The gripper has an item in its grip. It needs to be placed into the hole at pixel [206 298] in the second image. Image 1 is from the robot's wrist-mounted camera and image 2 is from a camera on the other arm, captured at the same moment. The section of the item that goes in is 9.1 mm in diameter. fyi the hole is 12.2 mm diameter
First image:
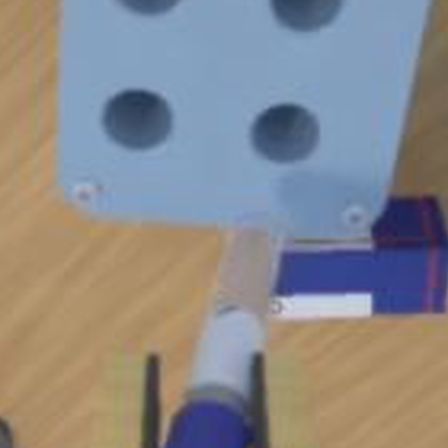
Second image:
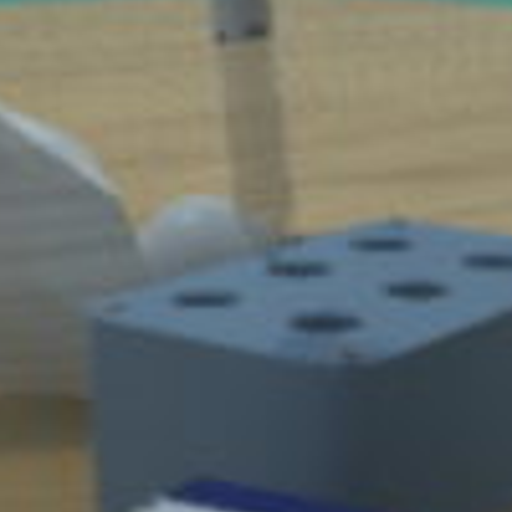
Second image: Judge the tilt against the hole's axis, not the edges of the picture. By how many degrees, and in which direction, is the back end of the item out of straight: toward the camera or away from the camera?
8°, away from the camera
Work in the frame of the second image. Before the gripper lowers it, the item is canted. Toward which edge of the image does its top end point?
Left
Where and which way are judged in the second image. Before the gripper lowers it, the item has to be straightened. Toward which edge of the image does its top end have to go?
Right
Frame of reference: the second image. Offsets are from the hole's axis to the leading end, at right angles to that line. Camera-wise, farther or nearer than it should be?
Nearer
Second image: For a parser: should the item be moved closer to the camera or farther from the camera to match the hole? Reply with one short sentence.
It should be moved farther from the camera.
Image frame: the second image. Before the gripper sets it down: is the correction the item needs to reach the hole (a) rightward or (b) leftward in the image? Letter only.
b
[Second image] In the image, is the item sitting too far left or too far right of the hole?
Right
